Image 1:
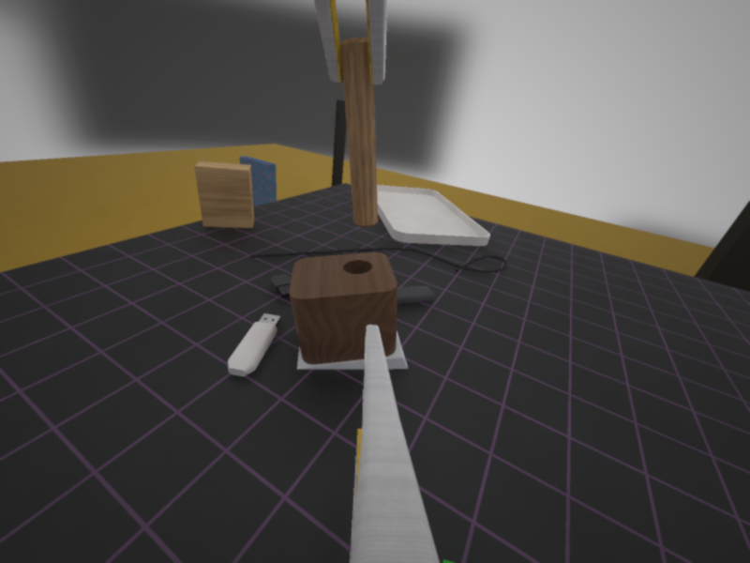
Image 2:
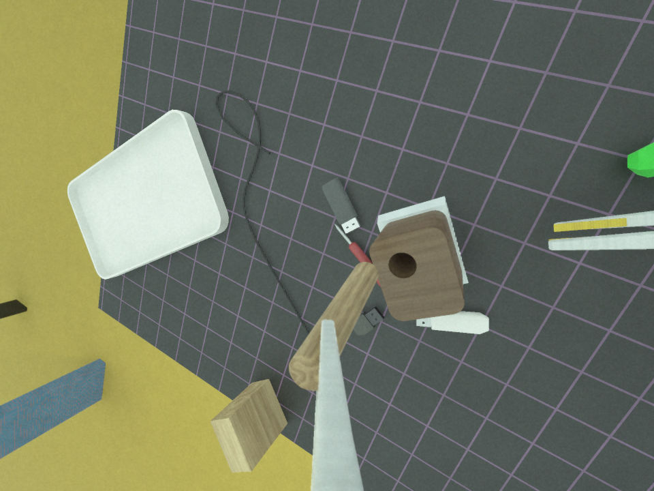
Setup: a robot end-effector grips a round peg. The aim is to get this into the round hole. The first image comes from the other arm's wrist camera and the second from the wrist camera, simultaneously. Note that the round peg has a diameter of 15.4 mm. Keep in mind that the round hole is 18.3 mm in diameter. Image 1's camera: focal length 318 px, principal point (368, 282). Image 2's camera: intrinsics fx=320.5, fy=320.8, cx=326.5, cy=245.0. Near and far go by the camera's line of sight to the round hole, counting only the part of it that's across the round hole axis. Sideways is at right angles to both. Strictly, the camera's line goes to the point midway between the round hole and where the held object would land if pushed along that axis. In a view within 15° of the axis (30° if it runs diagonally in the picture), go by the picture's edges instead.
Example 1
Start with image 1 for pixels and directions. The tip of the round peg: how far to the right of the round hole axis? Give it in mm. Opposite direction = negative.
6.6
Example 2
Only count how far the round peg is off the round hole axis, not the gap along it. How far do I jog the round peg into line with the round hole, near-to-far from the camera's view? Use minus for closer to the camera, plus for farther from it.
-17.7 mm
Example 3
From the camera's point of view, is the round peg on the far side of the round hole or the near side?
The far side
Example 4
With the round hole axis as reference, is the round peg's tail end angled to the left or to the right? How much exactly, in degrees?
1 degree left
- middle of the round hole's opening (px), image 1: (357, 266)
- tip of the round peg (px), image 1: (366, 224)
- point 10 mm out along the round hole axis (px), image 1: (356, 252)
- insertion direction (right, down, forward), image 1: [0.03, 0.85, 0.52]
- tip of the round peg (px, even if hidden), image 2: (366, 272)
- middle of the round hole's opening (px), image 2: (402, 265)
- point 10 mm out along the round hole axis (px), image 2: (400, 271)
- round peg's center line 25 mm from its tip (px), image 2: (356, 290)
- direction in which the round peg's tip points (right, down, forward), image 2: [0.34, -0.33, 0.88]
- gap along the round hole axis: 20.9 mm
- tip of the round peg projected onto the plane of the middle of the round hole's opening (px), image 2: (374, 260)
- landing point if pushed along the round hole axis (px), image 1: (367, 253)
